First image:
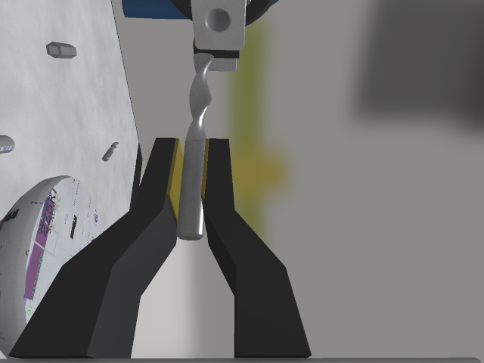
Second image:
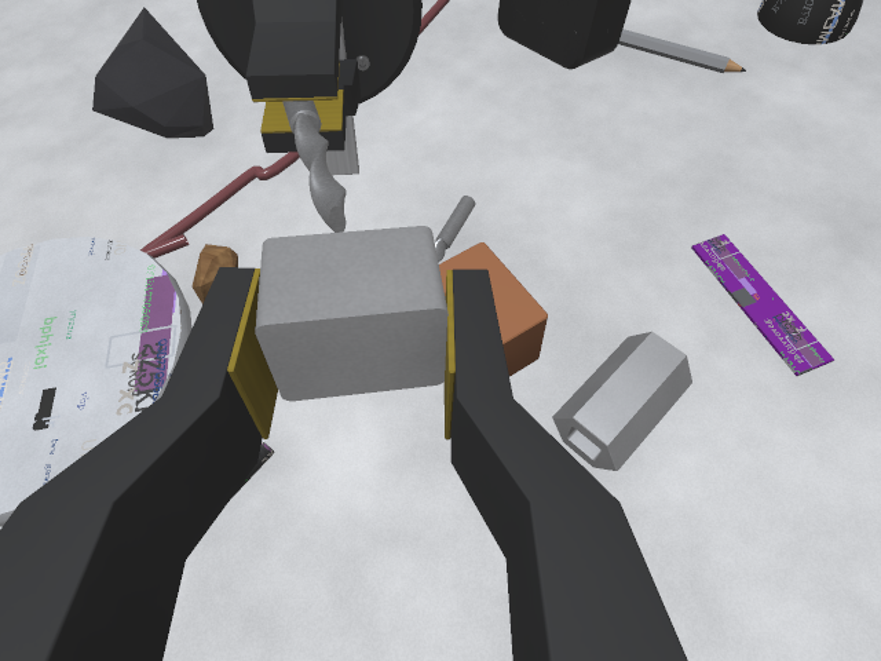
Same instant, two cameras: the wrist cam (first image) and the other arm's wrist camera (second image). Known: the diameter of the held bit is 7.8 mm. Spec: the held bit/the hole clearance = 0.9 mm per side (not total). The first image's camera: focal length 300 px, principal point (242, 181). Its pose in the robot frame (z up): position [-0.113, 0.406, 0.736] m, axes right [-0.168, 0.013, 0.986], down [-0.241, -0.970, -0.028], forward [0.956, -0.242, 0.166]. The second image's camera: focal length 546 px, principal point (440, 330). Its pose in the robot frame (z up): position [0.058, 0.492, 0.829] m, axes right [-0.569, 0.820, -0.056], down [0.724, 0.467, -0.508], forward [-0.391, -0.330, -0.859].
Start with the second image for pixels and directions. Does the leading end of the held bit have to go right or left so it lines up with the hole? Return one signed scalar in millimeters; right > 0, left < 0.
1.2

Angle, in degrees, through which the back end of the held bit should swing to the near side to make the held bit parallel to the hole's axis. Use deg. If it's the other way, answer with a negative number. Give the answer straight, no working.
1

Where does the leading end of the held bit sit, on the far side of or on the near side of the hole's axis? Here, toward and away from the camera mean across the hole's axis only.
far side

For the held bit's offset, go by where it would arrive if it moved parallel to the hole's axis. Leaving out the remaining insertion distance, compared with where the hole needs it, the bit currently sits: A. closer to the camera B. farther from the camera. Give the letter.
B

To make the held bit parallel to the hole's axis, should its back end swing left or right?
right

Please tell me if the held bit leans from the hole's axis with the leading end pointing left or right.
right
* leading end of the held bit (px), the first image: (203, 56)
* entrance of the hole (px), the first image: (218, 21)
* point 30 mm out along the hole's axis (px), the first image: (214, 67)
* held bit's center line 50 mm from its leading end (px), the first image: (194, 178)
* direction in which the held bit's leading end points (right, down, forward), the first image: [0.01, -0.92, 0.38]
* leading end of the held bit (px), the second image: (337, 220)
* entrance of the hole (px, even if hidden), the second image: (346, 276)
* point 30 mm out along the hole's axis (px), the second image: (341, 176)
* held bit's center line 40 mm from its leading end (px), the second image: (304, 121)
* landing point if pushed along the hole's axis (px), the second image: (340, 294)
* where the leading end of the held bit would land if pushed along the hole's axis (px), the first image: (207, 25)
